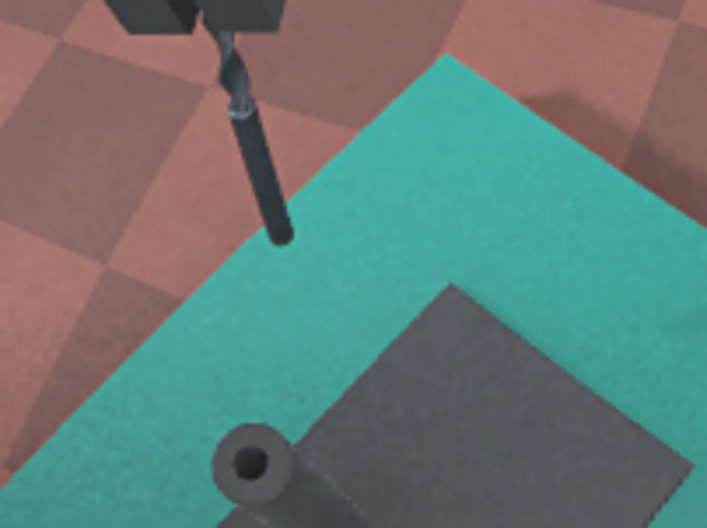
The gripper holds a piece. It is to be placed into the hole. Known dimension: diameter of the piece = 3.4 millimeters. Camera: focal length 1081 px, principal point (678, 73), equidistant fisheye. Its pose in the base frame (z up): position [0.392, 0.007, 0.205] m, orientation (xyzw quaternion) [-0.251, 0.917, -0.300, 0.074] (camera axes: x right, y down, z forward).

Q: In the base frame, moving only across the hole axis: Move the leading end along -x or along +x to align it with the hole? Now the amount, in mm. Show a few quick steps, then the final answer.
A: Move right ≈ 0.3 mm, along [-0.86, -0.51, 0.00]
Move down in the image ≈ 29.0 mm, along [-0.51, 0.86, 0.00]
x: 0.3 × -0.86 + 29.0 × -0.51 = -15.0 mm
Final answer: 15.0 mm -x

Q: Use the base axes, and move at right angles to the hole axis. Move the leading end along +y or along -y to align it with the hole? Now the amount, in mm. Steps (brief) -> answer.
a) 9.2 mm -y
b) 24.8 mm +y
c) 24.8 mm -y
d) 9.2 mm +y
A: Move right ≈ 0.3 mm, along [-0.86, -0.51, 0.00]
Move down in the image ≈ 29.0 mm, along [-0.51, 0.86, 0.00]
y: 0.3 × -0.51 + 29.0 × 0.86 = 24.8 mm
Final answer: b

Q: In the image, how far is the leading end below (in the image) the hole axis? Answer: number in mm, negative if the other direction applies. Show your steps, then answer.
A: Leading end at (282, 237), hole at (250, 463)
Gap along the axis ≈ 1.5 mm
Pushed straight in, it lands at (285, 243)
Its miss has a component of 223.5 px up in the image
Scale that way ≈ 7.69 px/mm
Offset = 223.5 / 7.69 = 29.1 mm
Final answer: -29.1

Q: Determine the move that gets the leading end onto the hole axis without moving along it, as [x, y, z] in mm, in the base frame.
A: [-15.0, 24.9, 0.0]

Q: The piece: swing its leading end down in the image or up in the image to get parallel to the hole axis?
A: Up

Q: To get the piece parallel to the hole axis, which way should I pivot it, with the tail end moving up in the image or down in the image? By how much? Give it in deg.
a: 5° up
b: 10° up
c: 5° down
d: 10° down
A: d

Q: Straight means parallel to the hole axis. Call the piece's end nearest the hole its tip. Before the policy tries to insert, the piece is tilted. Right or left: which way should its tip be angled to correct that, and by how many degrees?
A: Right, 4 degrees

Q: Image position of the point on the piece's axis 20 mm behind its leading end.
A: (248, 130)

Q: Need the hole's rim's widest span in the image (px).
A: 37

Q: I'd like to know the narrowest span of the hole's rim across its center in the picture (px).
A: 34

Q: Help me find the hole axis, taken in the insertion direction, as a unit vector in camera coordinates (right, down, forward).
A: [-0.01, 0.59, 0.81]

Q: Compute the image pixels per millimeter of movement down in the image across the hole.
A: 8.2

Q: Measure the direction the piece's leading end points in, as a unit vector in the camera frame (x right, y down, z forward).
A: [-0.08, 0.71, 0.70]

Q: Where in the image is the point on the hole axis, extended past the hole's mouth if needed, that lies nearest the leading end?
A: (246, 459)
